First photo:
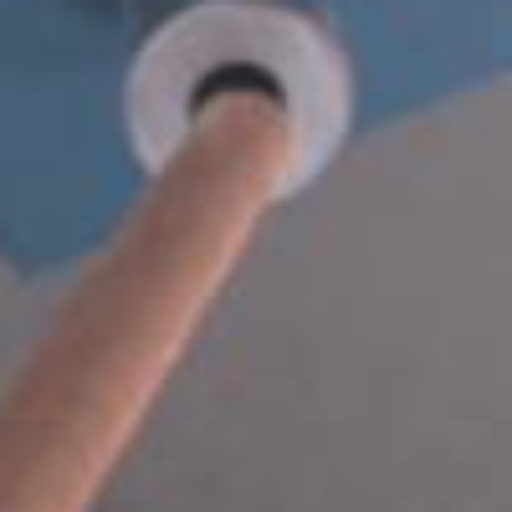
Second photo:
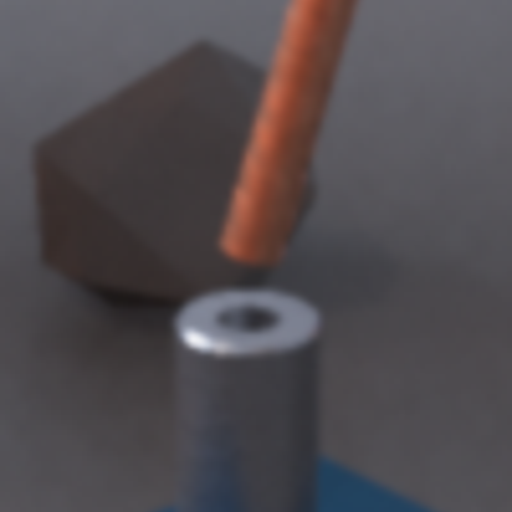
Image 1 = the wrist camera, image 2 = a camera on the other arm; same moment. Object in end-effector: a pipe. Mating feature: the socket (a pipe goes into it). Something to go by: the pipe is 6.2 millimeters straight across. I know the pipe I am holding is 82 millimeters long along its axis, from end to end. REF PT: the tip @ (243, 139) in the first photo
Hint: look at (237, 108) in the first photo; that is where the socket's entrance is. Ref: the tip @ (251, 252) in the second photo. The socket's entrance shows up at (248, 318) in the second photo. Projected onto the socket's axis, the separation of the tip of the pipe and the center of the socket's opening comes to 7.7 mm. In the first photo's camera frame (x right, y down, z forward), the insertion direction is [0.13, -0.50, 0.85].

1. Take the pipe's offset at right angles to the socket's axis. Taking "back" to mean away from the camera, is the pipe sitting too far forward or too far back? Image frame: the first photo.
too far forward
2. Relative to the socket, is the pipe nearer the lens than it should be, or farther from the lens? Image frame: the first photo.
Nearer
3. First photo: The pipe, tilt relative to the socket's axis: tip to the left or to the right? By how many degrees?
15.4 degrees right
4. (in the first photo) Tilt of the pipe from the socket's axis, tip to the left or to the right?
right
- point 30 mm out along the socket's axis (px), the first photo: (262, 307)
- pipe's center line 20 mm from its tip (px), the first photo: (160, 267)
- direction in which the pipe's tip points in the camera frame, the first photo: [0.40, -0.47, 0.79]
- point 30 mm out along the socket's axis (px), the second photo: (251, 36)
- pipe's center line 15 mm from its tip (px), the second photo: (292, 112)
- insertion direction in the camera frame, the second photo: [0.00, 0.91, 0.42]
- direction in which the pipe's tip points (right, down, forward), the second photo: [-0.26, 0.90, 0.35]
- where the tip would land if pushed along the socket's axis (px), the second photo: (250, 322)
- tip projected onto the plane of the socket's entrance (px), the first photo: (238, 95)
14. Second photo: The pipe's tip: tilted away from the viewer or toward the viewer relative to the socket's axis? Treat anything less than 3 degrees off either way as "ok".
toward
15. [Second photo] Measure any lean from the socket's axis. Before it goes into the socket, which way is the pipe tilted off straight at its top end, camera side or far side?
Far side
